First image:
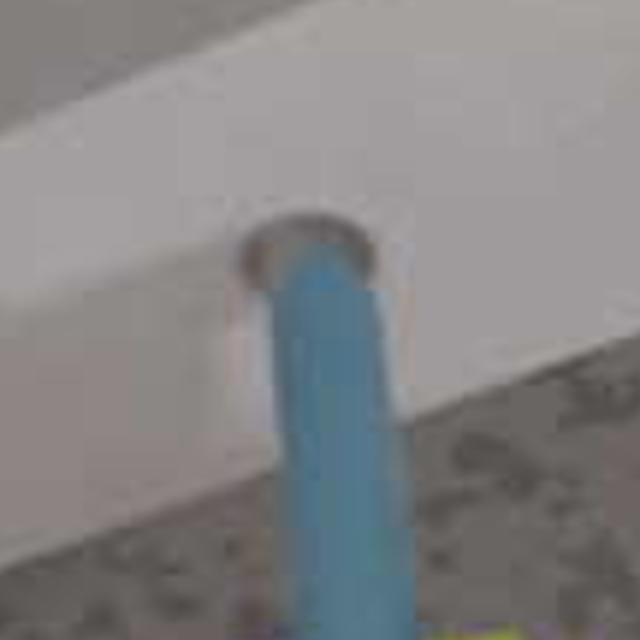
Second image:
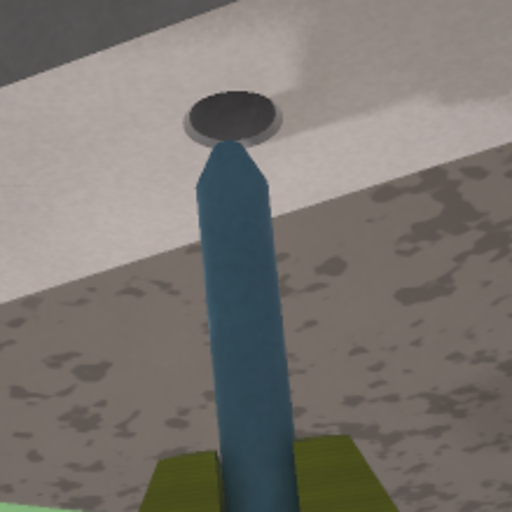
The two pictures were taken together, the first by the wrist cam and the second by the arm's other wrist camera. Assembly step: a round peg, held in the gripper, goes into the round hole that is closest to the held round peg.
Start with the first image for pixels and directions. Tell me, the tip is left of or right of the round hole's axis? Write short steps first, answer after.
Tip at (319, 266), round hole at (307, 269)
Gap along the axis ≈ 1.5 mm
Pushed straight in, it lands at (317, 246)
Its miss has a component of 12.1 px right
Scale that way ≈ 18.8 px/mm
Offset = 12.1 / 18.8 = 0.6 mm
Answer: Right
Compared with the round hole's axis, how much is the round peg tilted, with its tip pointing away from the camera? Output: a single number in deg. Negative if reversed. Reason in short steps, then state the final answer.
If it were straight, the round peg would be seen about 45° from end-on
It's seen about 45° from end-on
Its tail end leans 45 - 45 = 0°
Answer: 0
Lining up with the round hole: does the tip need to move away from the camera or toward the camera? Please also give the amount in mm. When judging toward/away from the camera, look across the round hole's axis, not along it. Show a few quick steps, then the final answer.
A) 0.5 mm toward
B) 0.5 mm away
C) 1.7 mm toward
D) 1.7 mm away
The first image: tip at (319, 266), round hole at (307, 269)
The second image: tip at (228, 149), round hole at (233, 121)
Let g be the gap along the axis, d the offset away from the first image's camera, and s the offset to the right in the first image
s ≈ 0.6 mm
In the first image it looks -0.1 mm out along the axis: 0.71 g + 0.7 d = -0.1
In the second image it looks 2.2 mm out along the axis: 0.83 g - 0.56 d - 0.01 s = 2.2
Solving: g = 1.5 mm, d = -1.7 mm
Answer: D
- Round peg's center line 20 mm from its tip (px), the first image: (351, 562)
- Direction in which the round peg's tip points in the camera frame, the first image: [-0.13, -0.85, 0.51]
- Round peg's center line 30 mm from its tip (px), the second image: (261, 485)
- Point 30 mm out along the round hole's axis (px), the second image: (272, 457)
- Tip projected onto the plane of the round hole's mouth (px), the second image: (226, 133)
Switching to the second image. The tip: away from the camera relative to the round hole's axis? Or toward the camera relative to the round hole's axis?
Away
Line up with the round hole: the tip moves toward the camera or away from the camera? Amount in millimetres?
Toward, 1.6 mm
